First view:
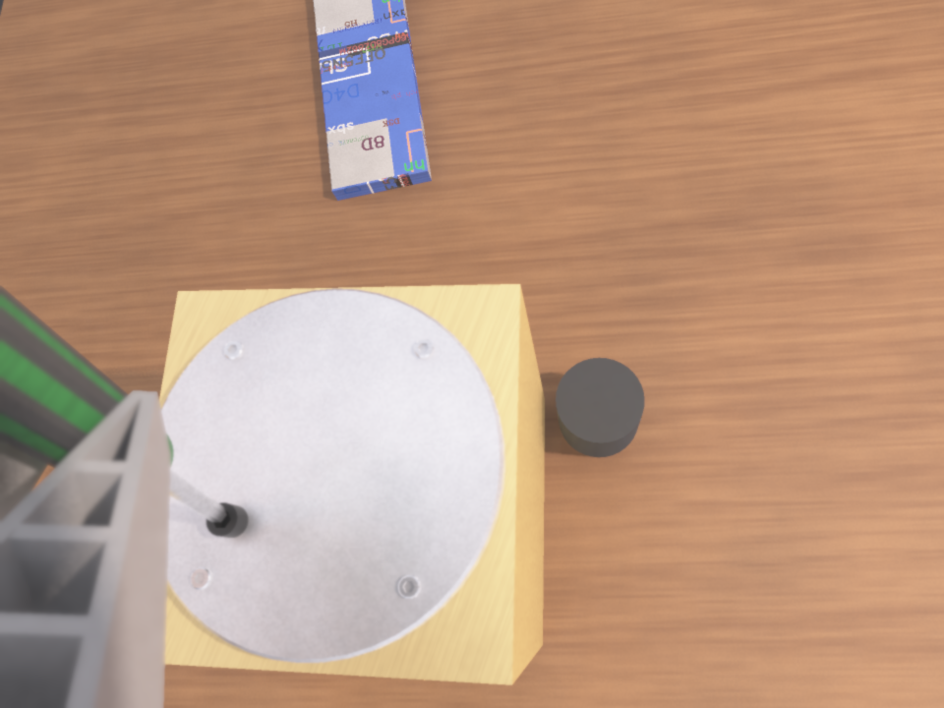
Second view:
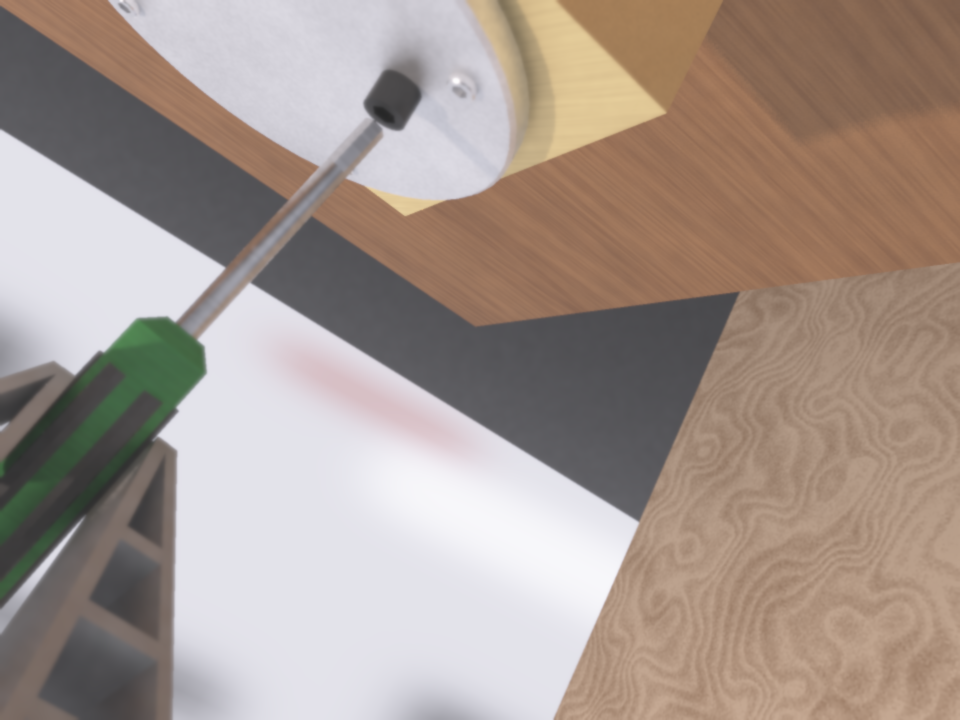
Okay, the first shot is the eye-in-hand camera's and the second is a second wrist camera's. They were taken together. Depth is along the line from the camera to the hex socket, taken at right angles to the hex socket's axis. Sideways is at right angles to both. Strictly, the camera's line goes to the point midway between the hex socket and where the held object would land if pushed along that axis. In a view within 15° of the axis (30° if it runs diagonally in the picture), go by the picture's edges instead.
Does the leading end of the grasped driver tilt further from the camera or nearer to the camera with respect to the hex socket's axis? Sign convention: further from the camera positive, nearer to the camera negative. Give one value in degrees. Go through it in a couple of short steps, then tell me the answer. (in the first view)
Leading end at (217, 514)
50 mm back along its center line: (130, 455)
If it were straight, that would be at (77, 485)
The difference has a component of 37.7 px nearer to the camera
At about 5.3 px/mm, that's 37.7 / 5.3 = 7.1 mm
Its tail end leans asin(7.1 / 50) = 8° that way, so its leading end points further from the camera
Final answer: +8
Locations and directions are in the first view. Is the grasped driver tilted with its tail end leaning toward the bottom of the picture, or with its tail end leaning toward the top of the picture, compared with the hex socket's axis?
up
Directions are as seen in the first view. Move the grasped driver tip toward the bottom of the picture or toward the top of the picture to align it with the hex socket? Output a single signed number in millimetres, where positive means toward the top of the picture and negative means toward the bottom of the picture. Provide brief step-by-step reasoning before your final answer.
Leading end at (217, 514), hex socket at (221, 519)
Gap along the axis ≈ 2.2 mm
Pushed straight in, it lands at (222, 515)
Its miss has a component of 3.9 px toward the top of the picture
Scale that way ≈ 4.46 px/mm
Offset = 3.9 / 4.46 = 0.9 mm
Final answer: -0.9
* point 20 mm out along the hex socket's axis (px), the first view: (176, 510)
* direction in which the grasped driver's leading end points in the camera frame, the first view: [-0.02, 0.40, 0.92]
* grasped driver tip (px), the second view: (375, 126)
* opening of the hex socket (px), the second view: (384, 114)
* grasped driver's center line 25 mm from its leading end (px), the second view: (274, 235)
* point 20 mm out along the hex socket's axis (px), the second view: (323, 213)
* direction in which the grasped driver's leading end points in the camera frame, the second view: [0.61, -0.76, 0.21]
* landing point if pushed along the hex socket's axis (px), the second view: (381, 116)
